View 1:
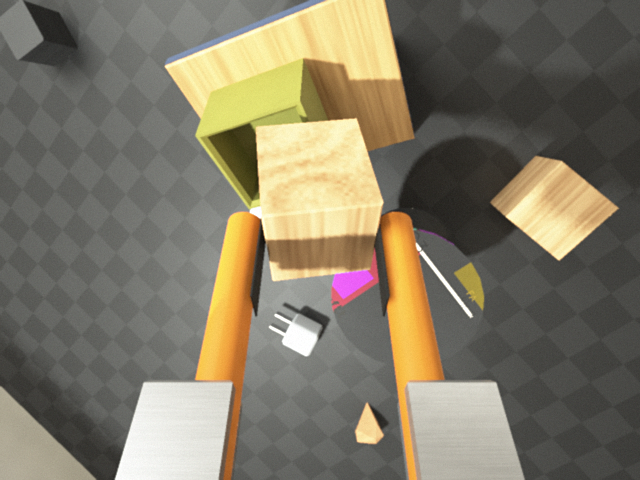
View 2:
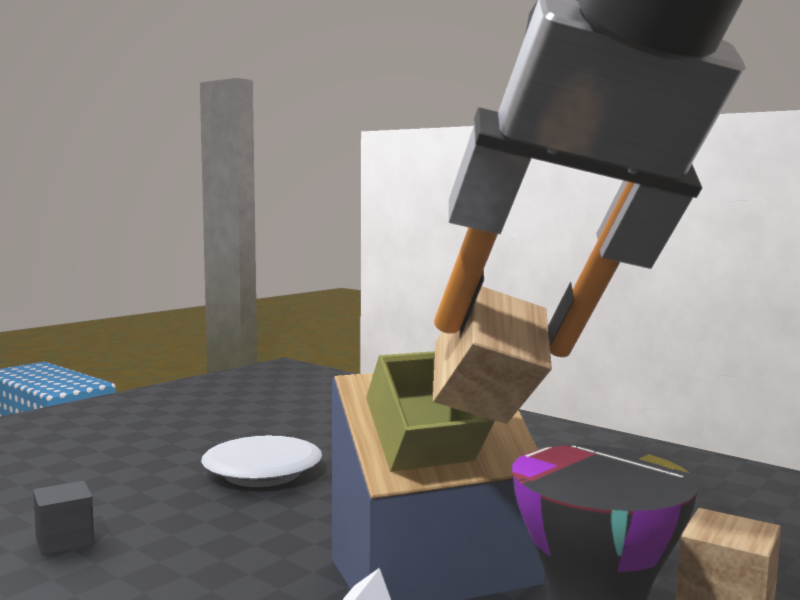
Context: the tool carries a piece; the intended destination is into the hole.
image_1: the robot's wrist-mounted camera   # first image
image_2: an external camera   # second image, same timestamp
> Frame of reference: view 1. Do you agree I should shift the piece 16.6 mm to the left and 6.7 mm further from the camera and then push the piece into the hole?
Not yet. Tilt the piece's tail end 9 degrees to the left, pivoting on its leading end. Turn it 20 degrees anticlockwise, as seen from its tail end. Then make that move, and push it straight in.
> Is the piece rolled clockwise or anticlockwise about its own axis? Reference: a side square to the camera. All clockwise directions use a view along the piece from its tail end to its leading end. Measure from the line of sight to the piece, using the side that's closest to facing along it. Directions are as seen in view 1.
clockwise
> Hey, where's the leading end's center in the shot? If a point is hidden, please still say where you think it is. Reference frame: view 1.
(307, 160)
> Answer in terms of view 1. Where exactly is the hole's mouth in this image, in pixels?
(271, 162)
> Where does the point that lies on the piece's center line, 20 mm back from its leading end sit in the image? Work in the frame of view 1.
(313, 191)
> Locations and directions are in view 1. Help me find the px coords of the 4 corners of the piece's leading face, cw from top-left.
(257, 127), (354, 119), (348, 187), (268, 195)
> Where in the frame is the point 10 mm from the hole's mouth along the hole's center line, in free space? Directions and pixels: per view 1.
(269, 176)
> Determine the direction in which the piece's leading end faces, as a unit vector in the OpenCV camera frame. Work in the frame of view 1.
[-0.14, -0.79, 0.60]
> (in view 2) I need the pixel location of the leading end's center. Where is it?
(469, 382)
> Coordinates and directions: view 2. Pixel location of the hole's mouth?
(436, 387)
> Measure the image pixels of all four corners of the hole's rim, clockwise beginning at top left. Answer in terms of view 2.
(386, 359), (459, 354), (487, 415), (410, 424)
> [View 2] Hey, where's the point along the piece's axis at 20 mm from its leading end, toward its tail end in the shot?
(486, 360)
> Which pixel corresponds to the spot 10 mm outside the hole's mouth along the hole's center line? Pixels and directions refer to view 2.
(441, 374)
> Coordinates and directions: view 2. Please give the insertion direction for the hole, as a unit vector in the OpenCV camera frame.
[-0.22, 0.71, 0.67]
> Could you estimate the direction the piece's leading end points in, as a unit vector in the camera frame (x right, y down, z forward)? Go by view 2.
[-0.36, 0.65, 0.67]
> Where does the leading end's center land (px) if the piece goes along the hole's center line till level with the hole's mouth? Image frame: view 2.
(467, 387)
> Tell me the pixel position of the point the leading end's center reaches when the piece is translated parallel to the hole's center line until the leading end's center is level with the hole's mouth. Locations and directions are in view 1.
(307, 155)
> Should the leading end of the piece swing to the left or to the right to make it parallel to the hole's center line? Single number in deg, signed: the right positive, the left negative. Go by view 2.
+9
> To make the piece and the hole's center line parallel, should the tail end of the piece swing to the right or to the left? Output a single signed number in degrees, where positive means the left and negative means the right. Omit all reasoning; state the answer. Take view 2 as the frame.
+9
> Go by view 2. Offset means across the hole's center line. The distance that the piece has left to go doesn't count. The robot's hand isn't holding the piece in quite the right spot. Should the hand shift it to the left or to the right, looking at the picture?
It should shift it to the left.
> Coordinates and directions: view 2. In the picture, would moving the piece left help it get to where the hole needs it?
Yes
